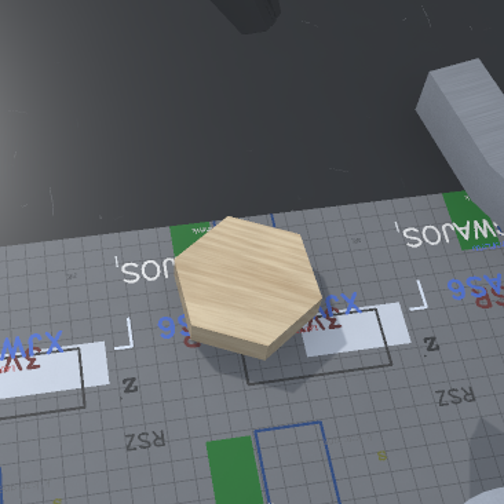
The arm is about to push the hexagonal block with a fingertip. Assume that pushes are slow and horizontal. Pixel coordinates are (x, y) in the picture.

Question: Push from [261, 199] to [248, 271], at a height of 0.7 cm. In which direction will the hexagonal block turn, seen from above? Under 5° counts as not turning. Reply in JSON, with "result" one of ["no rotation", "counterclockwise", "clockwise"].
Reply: {"result": "no rotation"}
